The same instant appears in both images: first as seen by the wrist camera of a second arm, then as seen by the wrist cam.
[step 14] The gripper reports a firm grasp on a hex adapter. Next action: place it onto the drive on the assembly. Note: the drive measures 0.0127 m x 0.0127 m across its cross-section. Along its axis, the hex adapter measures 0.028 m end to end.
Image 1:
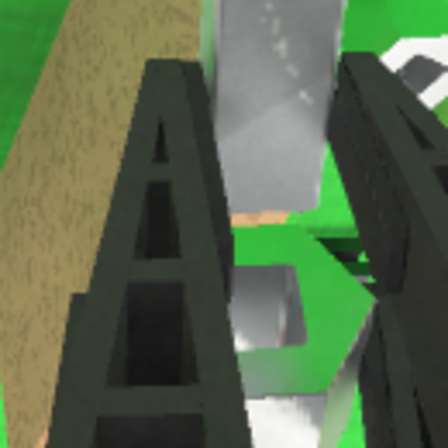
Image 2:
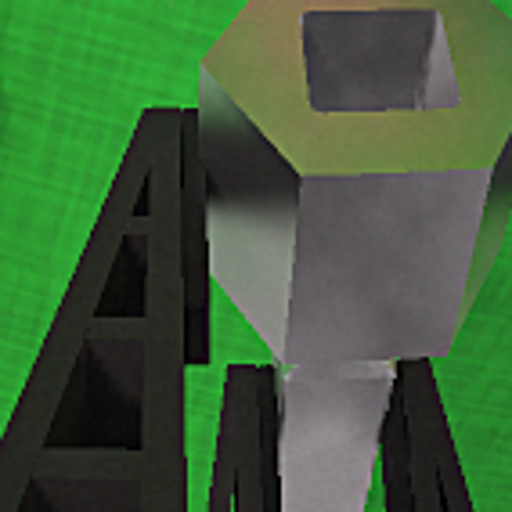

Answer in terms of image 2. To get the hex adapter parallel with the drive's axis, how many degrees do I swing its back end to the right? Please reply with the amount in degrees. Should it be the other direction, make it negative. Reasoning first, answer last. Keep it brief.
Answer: Leading end at (351, 253)
20 mm back along its center line: (370, 119)
If it were straight, that would be at (370, 119)
The difference has a component of 0.0 px to the right
At about 10.82 px/mm, that's 0.0 / 10.82 = 0.0 mm
Its back end leans asin(0.0 / 20) = 0° that way
=> 0
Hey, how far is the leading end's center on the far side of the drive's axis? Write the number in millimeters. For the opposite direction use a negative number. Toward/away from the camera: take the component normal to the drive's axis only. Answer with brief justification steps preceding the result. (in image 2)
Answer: Image 2: leading end at (351, 253), drive at (336, 324)
Image 1: leading end at (247, 306), drive at (253, 184)
Let g be the gap along the axis, d the offset away from image 2's camera, and s the offset to the right in image 2
s ≈ 0.5 mm
In image 2 it looks 7.5 mm out along the axis: 0.59 g + 0.81 d = 7.5
In image 1 it looks 14.9 mm out along the axis: 0.7 g - 0.66 d + 0.27 s = 14.9
Solving: g = 17.7 mm, d = -3.6 mm
=> -3.6
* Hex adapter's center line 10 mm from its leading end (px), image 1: (241, 355)
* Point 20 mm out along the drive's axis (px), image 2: (352, 213)
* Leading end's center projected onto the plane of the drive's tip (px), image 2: (336, 349)
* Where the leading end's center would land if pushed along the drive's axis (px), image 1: (259, 206)
